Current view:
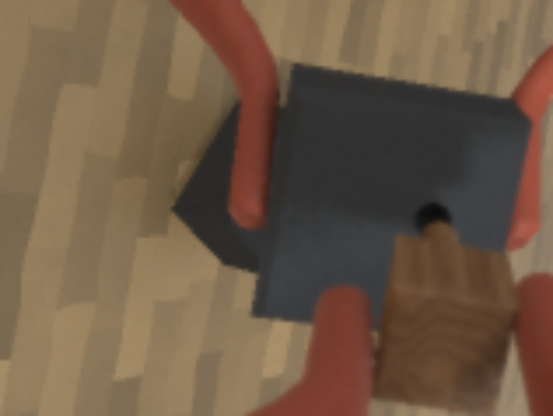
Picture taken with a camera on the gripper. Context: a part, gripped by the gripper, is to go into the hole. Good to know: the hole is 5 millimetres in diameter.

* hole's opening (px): (432, 220)
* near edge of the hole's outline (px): (427, 203)
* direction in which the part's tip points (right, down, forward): [-0.03, -0.23, 0.97]
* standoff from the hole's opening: 7.3 mm
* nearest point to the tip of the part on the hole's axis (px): (439, 240)
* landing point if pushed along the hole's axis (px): (433, 220)
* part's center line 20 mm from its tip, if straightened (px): (461, 307)
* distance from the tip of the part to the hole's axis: 0.0 mm
